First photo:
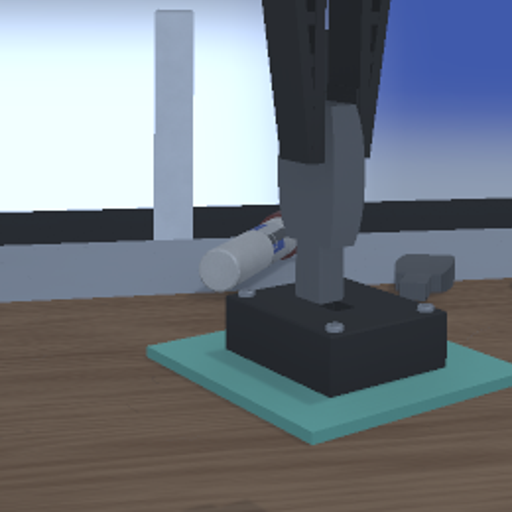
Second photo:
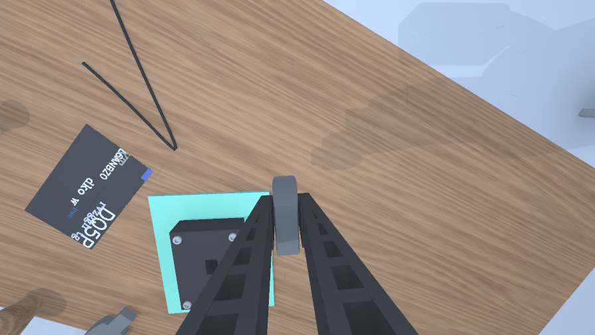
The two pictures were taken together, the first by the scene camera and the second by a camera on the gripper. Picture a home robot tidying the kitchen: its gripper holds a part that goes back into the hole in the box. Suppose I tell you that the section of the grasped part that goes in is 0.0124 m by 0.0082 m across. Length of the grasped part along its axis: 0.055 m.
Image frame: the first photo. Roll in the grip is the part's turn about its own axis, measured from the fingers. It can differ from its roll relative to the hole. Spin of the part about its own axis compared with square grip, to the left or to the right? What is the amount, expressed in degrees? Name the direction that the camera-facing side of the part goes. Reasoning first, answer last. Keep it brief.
Across its tip, its midline runs from (307, 300) to (330, 295)
Square in the fingers, that would run from (307, 300) to (330, 295)
So it's rolled about 0°
So: 0°
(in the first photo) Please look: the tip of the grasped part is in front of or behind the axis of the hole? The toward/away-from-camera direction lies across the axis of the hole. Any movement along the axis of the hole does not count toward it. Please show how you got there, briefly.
The first photo: tip at (319, 297), hole at (335, 305)
The second photo: tip at (284, 185), hole at (212, 267)
Let g be the gap along the axis, d the offset away from the first photo's camera, and s the offset to the right in the first photo
s ≈ -5.0 mm
In the first photo it looks 2.2 mm out along the axis: 0.96 g + 0.26 d = 2.2
In the second photo it looks -53.3 mm out along the axis: 0.61 g + 0.78 d - 0.14 s = -53.3
Solving: g = 26.7 mm, d = -90.1 mm
So: In front
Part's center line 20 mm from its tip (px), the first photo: (320, 227)
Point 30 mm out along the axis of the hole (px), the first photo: (336, 222)
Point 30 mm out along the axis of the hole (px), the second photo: (199, 297)
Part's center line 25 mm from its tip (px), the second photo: (285, 201)
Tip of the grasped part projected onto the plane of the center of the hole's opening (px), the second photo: (283, 173)
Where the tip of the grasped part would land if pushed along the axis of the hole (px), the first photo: (318, 392)
